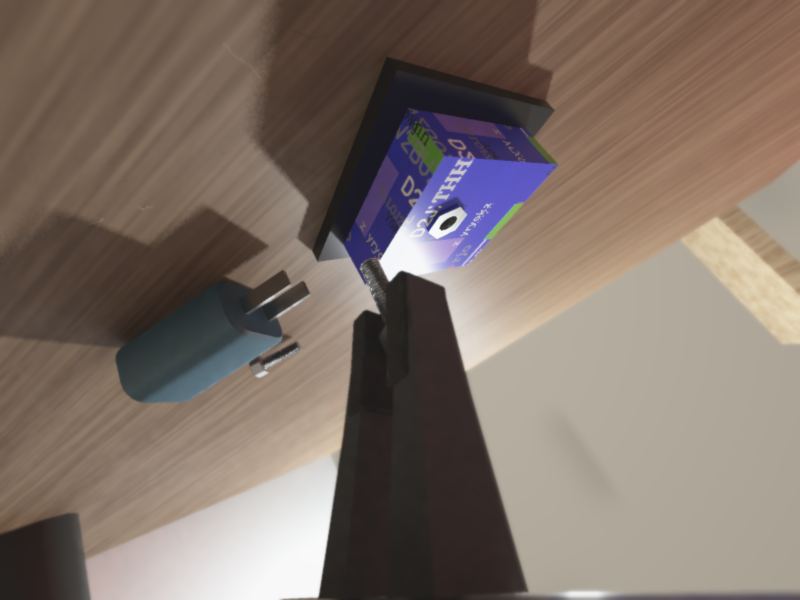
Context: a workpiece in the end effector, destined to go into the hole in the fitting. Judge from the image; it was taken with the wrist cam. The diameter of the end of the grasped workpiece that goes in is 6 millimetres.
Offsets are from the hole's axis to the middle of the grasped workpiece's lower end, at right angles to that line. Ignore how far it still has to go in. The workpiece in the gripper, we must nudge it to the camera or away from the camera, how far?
Away from the camera, 16.2 mm.
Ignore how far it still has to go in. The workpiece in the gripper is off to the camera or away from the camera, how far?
To the camera, 16.2 mm.
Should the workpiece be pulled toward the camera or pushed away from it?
pushed
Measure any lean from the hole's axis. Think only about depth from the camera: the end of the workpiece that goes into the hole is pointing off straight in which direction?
Away from the camera
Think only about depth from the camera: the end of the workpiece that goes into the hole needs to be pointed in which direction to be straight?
Toward the camera
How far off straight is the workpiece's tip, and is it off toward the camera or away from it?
10°, away from the camera
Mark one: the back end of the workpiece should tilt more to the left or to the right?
right
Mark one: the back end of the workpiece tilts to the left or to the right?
left
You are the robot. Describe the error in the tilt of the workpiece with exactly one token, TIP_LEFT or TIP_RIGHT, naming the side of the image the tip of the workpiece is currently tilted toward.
TIP_RIGHT
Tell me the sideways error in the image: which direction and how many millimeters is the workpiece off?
Left, 25.5 mm
